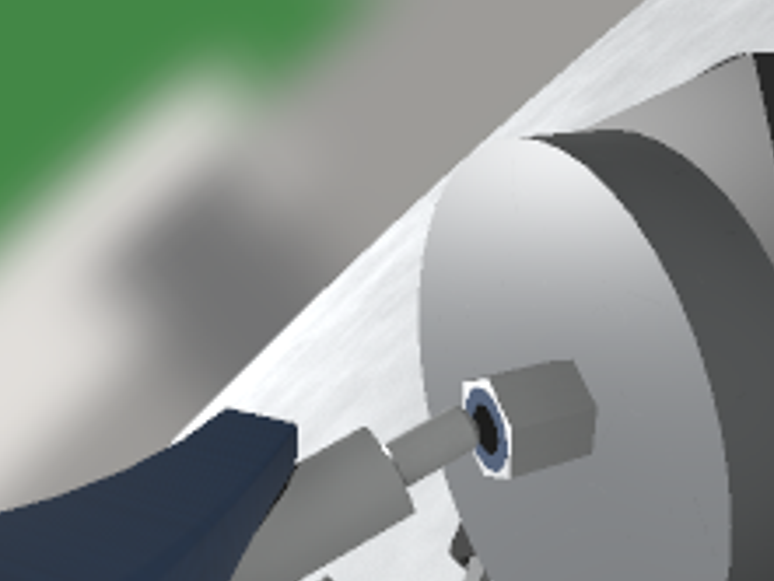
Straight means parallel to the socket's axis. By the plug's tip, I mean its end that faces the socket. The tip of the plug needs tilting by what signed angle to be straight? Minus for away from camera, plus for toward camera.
-9°

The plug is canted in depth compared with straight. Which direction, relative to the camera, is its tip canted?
Toward the camera

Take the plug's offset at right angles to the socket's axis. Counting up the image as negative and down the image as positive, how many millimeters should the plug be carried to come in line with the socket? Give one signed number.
+1 mm

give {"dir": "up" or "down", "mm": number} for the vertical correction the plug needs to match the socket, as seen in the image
{"dir": "down", "mm": 1}

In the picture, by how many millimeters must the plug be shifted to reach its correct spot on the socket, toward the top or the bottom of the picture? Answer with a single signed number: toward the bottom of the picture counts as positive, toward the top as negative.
+1 mm

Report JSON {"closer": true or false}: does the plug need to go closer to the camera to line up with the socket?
{"closer": true}

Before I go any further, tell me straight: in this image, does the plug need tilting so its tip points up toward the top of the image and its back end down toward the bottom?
No
